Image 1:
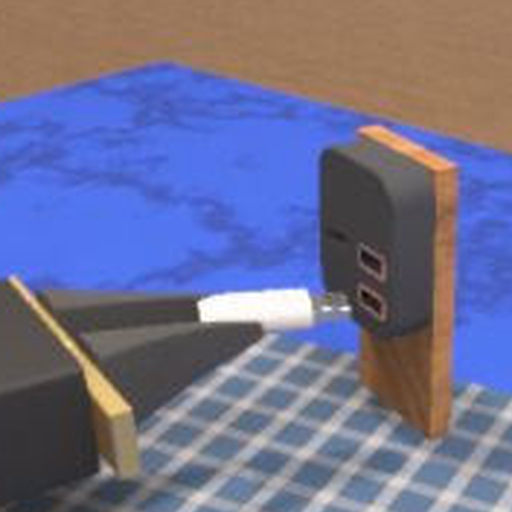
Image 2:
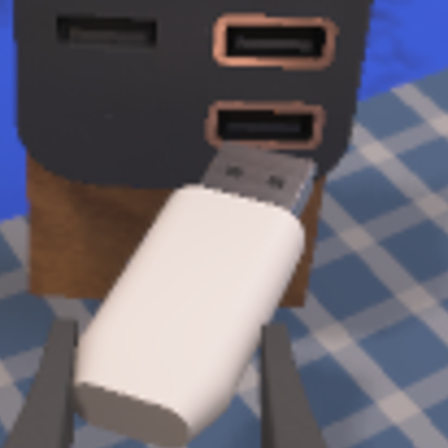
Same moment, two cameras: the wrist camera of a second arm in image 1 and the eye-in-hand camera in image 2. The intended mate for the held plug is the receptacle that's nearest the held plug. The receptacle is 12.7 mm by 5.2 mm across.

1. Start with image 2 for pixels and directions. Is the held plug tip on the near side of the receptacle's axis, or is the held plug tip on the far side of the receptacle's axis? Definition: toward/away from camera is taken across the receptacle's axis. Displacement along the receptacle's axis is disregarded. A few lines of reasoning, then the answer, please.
Image 2: tip at [268, 163], receptacle at [265, 125]
Image 1: tip at [347, 305], receptacle at [372, 302]
Let g be the gap along the axis, d the offset away from image 2's camera, and s the offset to the right in image 2
s ≈ 0.1 mm
In image 2 it looks 4.8 mm out along the axis: 0.63 g + 0.77 d = 4.8
In image 1 it looks -1.0 mm across the axis (down is positive): 0.92 d + 0.38 s = -1.0
Solving: g = 9.0 mm, d = -1.1 mm
Final answer: near side

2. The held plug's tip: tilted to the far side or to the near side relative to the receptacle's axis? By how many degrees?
4° to the far side

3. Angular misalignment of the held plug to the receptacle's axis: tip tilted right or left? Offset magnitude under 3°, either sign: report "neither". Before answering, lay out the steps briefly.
Tip at [268, 163]
30 mm back along its center line: [181, 323]
If it were straight, that would be at [281, 343]
The difference has a component of 97.9 px left
At about 9.35 px/mm, that's 97.9 / 9.35 = 10.5 mm
Its tail end leans asin(10.5 / 30) = 20° that way, so its tip points right
Final answer: right

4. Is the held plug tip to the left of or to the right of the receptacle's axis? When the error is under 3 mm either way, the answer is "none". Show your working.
Tip at [268, 163], receptacle at [265, 125]
Gap along the axis ≈ 8.9 mm
Pushed straight in, it lands at [265, 119]
Its miss has a component of 1.0 px right
Scale that way ≈ 7.68 px/mm
Offset = 1.0 / 7.68 = 0.1 mm
Final answer: none
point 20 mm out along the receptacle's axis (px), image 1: [316, 318]
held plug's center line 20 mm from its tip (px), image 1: [282, 311]
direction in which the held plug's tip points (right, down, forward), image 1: [0.98, -0.09, 0.20]
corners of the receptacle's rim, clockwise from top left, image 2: [217, 108], [315, 111], [311, 142], [214, 139]
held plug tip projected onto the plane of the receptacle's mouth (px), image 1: [372, 298]

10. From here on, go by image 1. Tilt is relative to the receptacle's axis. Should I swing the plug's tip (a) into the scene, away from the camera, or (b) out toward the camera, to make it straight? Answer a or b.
a

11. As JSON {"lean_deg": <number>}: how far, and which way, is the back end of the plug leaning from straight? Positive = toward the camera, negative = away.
{"lean_deg": -18}

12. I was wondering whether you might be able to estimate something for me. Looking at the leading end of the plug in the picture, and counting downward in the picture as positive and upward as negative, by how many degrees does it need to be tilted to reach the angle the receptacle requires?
-11°

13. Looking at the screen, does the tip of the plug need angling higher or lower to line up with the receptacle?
Higher
